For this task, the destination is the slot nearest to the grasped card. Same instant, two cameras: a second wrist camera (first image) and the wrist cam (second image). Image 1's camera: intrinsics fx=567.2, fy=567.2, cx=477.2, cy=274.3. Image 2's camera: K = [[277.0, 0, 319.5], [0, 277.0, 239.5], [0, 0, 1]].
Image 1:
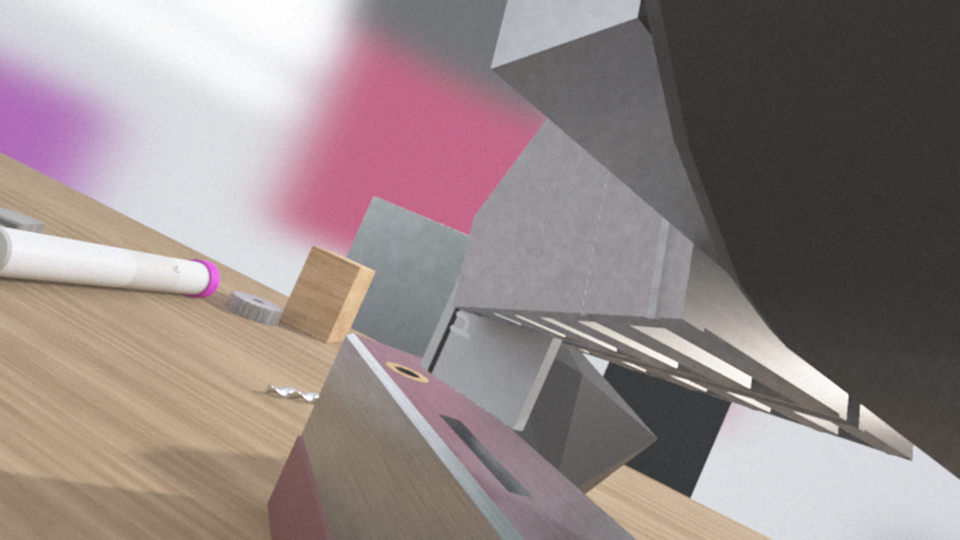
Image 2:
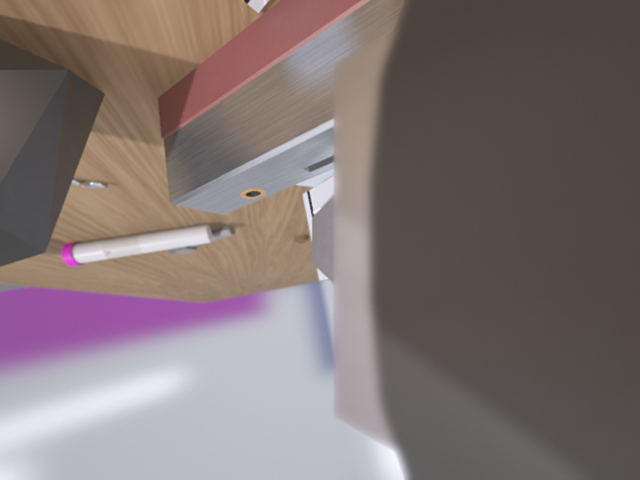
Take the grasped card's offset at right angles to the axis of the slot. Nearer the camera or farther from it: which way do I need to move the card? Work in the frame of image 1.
Nearer the camera.

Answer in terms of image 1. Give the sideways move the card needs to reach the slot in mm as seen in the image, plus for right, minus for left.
+5 mm

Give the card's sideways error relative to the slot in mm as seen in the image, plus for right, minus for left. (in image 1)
-5 mm

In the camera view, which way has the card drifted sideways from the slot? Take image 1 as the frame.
To the left
